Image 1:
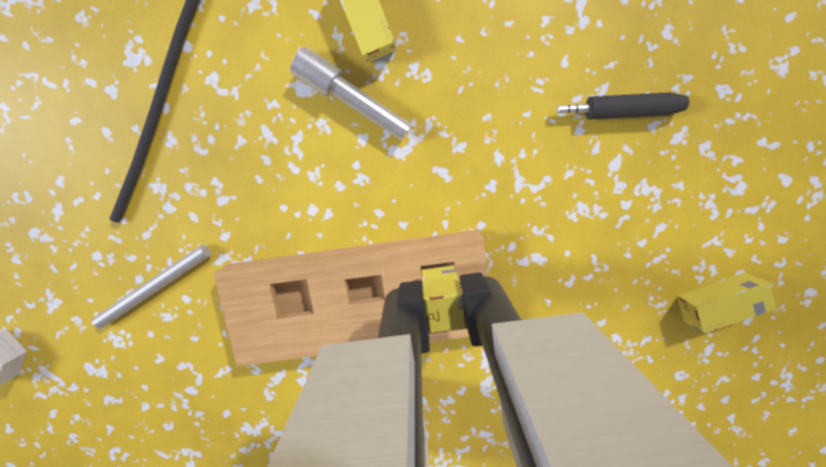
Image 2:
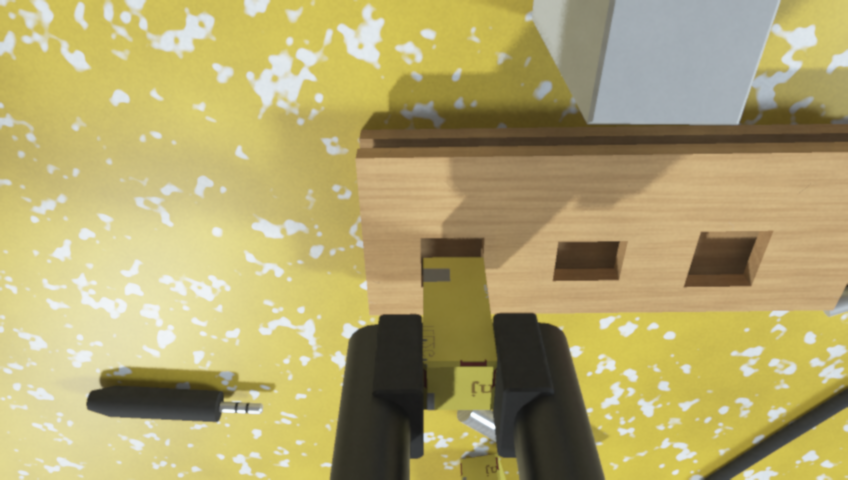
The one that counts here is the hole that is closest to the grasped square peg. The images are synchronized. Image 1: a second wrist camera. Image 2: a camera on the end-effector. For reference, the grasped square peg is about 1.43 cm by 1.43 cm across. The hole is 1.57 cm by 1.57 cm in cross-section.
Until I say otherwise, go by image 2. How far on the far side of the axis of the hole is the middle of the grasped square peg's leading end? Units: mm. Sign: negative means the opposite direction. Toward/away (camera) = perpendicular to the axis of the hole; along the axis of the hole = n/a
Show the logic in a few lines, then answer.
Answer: Image 2: tip at [452, 278], hole at [451, 263]
Image 1: tip at [439, 282], hole at [439, 279]
Let g be the gap along the axis, d the offset away from image 2's camera, and s the offset to the right in image 2
s ≈ 0.0 mm
In image 2 it looks 3.8 mm out along the axis: 0.62 g + 0.79 d = 3.8
In image 1 it looks 1.2 mm out along the axis: 0.33 g - 0.94 d + 0.03 s = 1.2
Solving: g = 5.4 mm, d = 0.6 mm
=> 0.6

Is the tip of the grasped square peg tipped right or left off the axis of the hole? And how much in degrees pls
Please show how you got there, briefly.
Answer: Tip at [452, 278]
30 mm back along its center line: [458, 371]
If it were straight, that would be at [459, 372]
The difference has a component of 0.8 px left
At about 4.9 px/mm, that's 0.8 / 4.9 = 0.2 mm
Its back end leans asin(0.2 / 30) = 0° that way
=> 0 degrees
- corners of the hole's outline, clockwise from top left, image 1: [420, 265], [454, 261], [458, 293], [424, 298]
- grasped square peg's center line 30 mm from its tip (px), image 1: [445, 309]
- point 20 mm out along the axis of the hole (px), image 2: [455, 317]
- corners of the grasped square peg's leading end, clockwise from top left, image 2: [426, 258], [479, 258], [477, 298], [427, 298]
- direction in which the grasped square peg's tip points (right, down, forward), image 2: [0.00, -0.58, 0.82]
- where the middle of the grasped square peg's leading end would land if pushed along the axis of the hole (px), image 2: [452, 265]
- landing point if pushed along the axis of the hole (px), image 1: [439, 278]
